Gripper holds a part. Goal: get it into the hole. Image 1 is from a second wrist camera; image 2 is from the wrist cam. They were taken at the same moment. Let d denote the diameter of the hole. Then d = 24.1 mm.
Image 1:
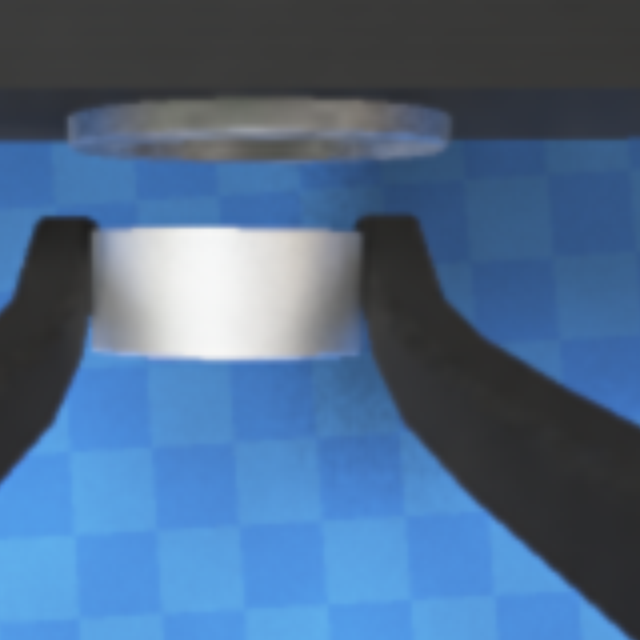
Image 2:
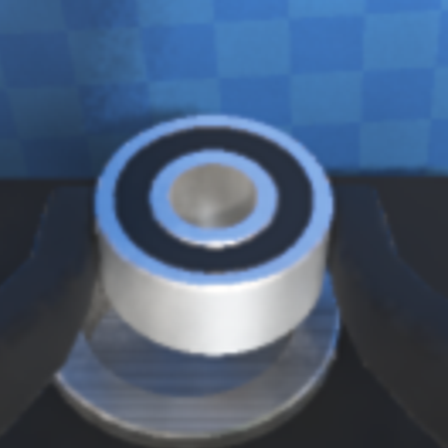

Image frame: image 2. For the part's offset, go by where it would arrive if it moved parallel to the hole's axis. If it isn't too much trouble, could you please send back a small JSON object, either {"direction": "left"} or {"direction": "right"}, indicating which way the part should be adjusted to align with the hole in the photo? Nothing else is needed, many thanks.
{"direction": "left"}
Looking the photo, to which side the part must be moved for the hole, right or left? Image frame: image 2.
Left
